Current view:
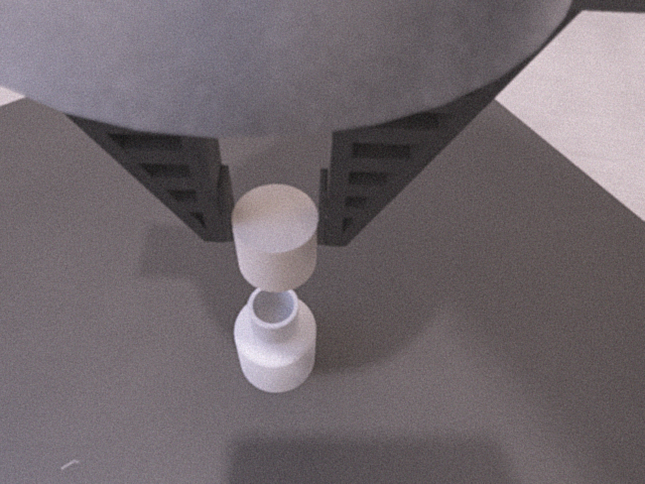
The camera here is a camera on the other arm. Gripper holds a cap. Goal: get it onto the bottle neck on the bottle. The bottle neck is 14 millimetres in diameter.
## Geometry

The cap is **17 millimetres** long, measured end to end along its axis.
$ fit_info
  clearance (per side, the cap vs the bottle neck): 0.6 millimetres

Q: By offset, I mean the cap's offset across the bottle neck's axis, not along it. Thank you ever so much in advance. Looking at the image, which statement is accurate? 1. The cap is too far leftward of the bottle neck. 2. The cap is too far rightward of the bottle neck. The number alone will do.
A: 2
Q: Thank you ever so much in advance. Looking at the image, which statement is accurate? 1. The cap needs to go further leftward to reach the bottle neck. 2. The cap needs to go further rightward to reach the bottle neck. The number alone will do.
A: 1
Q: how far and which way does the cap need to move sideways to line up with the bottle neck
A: 1.9 mm left
